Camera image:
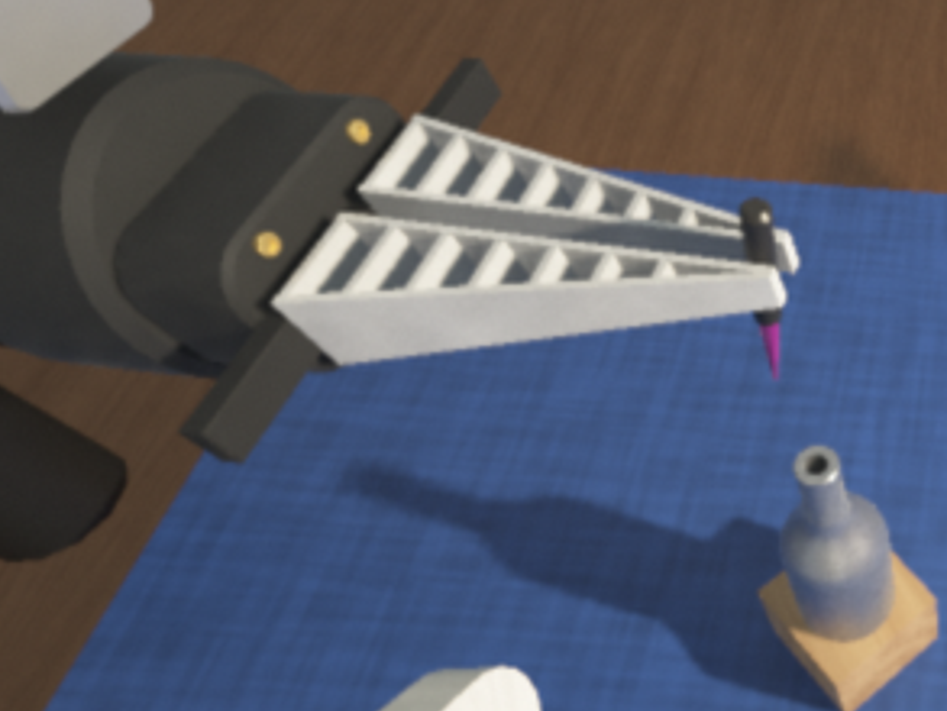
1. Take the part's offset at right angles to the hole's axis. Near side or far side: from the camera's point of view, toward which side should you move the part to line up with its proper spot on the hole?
Far side
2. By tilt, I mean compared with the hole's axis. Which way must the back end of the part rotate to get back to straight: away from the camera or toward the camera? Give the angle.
Away from the camera, 7°
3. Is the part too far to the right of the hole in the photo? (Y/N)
N
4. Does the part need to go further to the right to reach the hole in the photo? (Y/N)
Y
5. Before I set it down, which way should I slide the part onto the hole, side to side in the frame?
Right
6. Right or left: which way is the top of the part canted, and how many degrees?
Right, 4 degrees
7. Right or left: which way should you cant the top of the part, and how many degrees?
Left, 4 degrees
